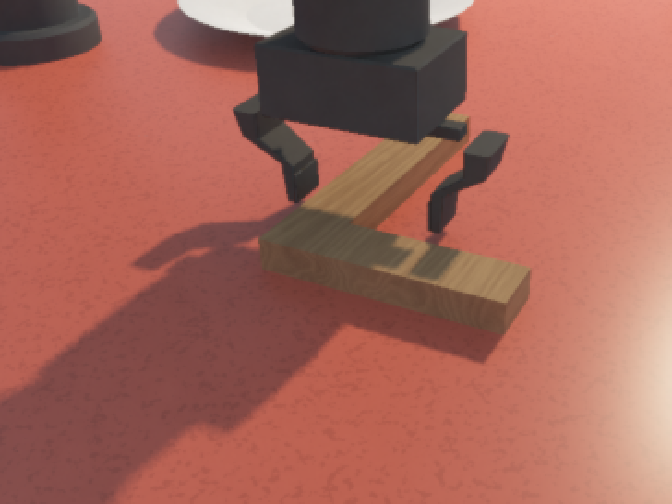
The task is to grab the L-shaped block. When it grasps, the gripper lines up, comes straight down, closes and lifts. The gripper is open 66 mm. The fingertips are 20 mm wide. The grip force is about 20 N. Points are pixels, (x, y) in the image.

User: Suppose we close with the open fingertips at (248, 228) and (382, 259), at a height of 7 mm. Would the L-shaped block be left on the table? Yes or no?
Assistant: Yes
